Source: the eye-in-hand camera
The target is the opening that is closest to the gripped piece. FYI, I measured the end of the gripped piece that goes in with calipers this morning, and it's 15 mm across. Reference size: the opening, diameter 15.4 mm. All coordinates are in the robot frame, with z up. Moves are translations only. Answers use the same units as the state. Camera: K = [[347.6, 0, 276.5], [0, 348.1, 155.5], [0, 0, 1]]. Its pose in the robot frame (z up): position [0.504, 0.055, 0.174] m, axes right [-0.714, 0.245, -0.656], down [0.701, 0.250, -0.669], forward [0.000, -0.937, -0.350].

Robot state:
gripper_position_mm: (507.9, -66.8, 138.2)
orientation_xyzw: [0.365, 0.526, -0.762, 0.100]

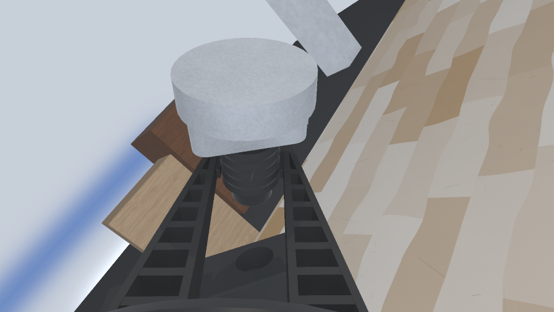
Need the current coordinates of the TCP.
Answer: (507.9, -66.8, 138.2)

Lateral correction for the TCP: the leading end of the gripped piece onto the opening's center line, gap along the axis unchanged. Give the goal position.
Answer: (513.1, -66.2, 141.1)

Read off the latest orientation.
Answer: [0.365, 0.526, -0.762, 0.100]
